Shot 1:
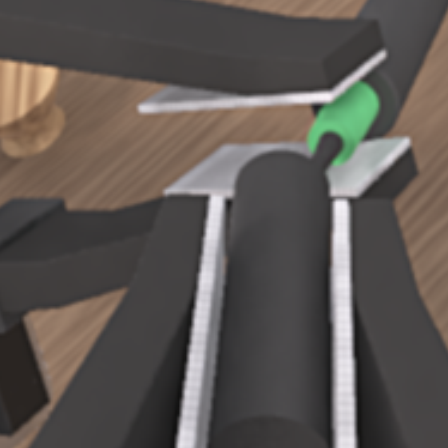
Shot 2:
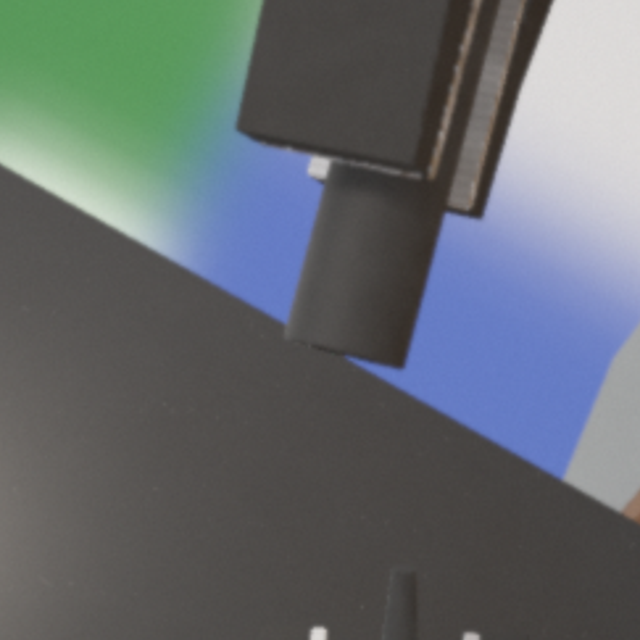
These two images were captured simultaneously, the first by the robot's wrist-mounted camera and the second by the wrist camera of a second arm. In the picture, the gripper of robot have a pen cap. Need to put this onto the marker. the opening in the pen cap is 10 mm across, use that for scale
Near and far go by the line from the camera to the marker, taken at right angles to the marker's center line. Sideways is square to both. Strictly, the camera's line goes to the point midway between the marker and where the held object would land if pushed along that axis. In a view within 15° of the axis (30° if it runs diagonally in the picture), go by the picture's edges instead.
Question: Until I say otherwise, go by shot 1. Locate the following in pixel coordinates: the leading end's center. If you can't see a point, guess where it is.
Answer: [282, 189]
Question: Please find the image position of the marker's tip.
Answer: [314, 172]
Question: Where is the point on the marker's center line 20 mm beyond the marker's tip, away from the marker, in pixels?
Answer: [279, 235]
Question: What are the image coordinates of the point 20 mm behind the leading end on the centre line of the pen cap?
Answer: [277, 285]
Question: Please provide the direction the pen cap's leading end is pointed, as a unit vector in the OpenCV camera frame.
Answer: [0.04, -0.41, 0.91]
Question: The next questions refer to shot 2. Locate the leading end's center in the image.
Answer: [343, 355]
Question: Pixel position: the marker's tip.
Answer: [404, 568]
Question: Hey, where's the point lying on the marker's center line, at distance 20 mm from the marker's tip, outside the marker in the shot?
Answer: [414, 381]
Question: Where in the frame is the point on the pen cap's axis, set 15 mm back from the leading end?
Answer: [379, 218]
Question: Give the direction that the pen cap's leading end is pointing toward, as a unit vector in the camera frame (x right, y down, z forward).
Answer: [-0.25, 0.97, -0.06]
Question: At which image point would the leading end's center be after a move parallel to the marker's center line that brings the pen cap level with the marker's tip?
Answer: [333, 554]
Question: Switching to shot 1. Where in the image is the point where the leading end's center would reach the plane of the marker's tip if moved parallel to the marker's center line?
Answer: [321, 124]
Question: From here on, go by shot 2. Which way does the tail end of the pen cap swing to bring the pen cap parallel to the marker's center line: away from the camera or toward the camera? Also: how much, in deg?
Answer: toward, 11 degrees
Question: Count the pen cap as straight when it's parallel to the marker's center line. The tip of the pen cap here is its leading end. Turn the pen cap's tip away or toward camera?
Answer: away
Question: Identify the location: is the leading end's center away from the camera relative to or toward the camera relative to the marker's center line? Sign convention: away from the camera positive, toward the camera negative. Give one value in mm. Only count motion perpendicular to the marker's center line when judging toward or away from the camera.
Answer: 3
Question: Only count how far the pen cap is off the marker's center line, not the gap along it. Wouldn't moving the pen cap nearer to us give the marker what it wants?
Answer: Yes
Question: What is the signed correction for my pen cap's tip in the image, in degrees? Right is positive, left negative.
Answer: 12°
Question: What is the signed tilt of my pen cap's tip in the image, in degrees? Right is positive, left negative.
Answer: -12°
